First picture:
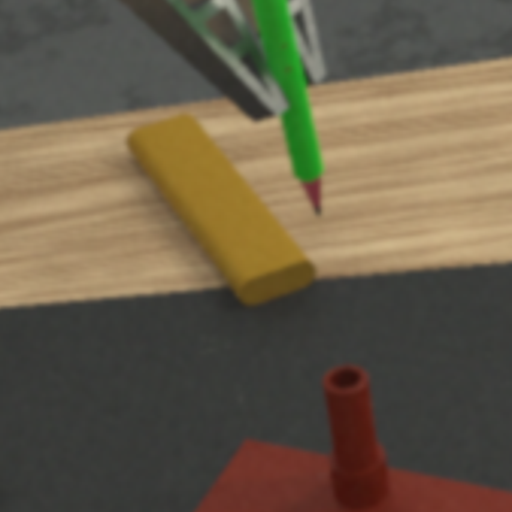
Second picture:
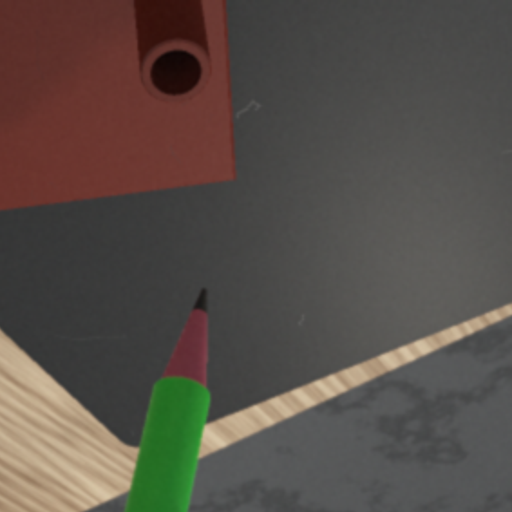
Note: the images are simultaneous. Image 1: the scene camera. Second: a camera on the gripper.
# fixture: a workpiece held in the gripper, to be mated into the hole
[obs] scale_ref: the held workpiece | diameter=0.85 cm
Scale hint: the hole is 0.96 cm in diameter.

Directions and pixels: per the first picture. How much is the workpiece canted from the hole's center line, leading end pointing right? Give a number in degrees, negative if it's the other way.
3
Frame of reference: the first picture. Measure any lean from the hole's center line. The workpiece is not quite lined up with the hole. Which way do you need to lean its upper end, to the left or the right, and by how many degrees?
To the right, 3°
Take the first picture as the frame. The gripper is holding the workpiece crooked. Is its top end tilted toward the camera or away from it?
toward
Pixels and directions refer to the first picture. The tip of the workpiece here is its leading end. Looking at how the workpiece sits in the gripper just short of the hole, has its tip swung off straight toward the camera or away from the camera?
Its tip has swung 16° away from the camera.
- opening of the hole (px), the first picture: (345, 378)
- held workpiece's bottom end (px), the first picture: (318, 215)
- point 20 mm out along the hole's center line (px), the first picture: (337, 324)
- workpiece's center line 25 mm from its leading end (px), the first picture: (305, 155)
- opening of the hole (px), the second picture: (175, 73)
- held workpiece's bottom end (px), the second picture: (204, 289)
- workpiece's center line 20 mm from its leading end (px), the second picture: (180, 397)
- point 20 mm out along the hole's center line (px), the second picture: (184, 142)
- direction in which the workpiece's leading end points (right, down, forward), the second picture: [0.20, -0.87, 0.45]
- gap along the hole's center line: 57.0 mm
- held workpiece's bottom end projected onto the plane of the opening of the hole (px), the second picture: (177, 67)
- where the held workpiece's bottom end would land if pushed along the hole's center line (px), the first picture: (342, 377)
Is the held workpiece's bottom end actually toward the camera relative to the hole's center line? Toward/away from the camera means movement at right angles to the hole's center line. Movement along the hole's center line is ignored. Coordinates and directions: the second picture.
yes
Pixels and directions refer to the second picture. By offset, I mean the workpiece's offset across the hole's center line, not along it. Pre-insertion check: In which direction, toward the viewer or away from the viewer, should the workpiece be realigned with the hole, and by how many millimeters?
Away from the viewer, 1.0 mm
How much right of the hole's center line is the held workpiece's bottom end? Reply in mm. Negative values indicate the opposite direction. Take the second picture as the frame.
0.5
